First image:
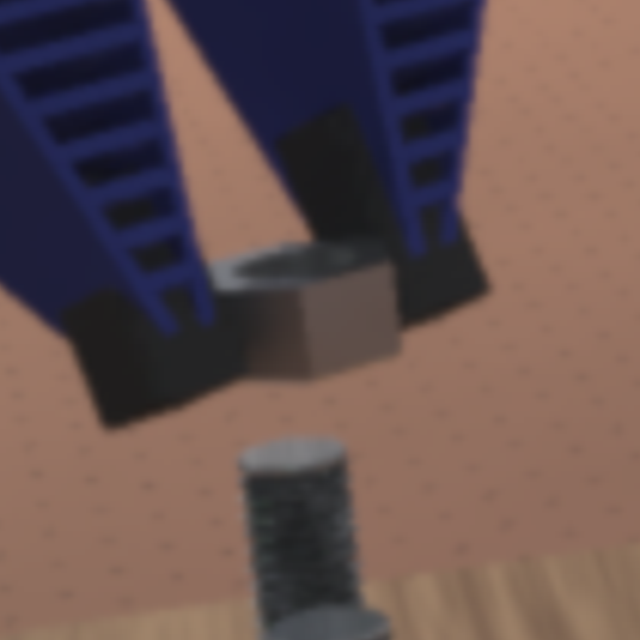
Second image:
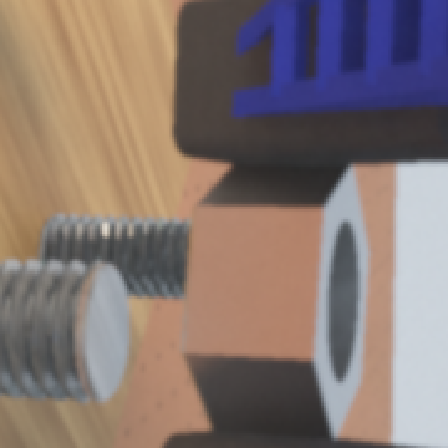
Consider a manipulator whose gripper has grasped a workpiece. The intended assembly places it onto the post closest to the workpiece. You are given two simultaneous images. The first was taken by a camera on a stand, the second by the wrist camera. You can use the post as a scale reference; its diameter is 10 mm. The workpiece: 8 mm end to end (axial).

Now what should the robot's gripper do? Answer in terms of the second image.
Move the workpiece 3 mm down in the image. Then slide it straight on.
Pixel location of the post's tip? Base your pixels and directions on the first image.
(291, 452)
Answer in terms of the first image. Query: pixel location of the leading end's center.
(306, 357)
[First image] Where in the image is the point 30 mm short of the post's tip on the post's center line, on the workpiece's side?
(253, 119)
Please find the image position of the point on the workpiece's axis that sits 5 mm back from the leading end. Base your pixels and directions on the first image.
(299, 302)
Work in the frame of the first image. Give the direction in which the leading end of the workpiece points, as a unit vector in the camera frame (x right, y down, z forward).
[0.10, 0.98, 0.17]
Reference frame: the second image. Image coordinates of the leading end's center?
(220, 296)
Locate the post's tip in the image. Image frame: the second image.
(108, 333)
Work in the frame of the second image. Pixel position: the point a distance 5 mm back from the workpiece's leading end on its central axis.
(292, 299)
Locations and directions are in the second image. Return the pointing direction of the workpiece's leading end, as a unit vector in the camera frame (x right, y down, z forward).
[-0.96, -0.04, 0.28]
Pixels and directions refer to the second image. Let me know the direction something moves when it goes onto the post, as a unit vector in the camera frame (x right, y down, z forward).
[-0.97, -0.04, 0.26]
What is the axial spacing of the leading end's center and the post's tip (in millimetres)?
8
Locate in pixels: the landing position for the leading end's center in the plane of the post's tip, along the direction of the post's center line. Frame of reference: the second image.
(110, 292)
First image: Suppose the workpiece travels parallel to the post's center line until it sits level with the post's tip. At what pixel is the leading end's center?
(316, 443)
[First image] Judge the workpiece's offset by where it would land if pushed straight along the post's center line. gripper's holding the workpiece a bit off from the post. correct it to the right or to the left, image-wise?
to the left
